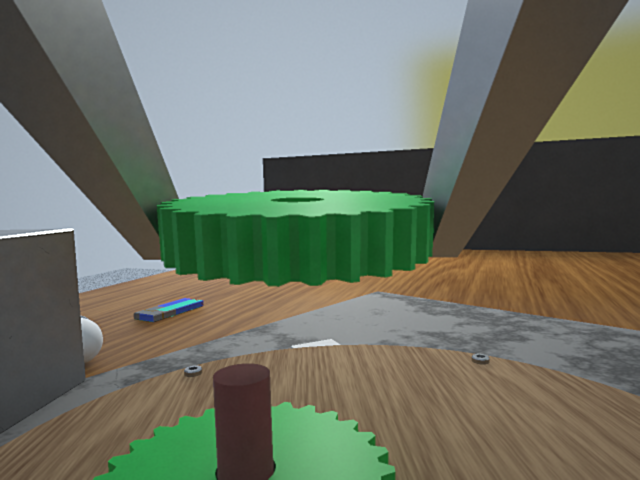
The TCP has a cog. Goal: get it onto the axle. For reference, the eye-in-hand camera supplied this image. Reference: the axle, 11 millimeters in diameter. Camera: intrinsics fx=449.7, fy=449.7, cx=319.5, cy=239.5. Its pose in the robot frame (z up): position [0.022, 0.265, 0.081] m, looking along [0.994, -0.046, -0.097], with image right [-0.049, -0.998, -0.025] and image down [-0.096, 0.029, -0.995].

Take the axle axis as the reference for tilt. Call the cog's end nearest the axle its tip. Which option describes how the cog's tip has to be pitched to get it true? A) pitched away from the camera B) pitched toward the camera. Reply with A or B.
B

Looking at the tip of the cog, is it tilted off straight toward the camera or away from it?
Away

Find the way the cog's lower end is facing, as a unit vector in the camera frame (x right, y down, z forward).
[0.01, 0.98, 0.18]

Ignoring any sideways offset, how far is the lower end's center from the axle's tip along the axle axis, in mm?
22 mm

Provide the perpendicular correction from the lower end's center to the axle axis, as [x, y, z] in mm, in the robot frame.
[-16.0, 11.7, 0.0]

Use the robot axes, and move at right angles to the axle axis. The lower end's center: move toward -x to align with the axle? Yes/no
Yes

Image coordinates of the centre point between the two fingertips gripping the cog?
[300, 237]

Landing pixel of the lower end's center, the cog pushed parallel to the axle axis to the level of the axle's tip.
[301, 344]

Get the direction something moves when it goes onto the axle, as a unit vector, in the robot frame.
[0.00, 0.00, -1.00]

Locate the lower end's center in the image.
[298, 250]

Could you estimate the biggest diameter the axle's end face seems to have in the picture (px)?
57

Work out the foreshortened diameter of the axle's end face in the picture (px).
22

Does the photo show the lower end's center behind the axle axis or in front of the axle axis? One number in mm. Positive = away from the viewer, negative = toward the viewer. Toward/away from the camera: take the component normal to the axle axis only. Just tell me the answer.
15

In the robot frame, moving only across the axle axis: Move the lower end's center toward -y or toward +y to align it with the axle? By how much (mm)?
12 mm +y

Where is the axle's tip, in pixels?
[241, 373]

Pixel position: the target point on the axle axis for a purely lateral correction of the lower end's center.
[236, 261]

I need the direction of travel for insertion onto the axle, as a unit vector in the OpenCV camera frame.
[0.02, 0.99, 0.10]
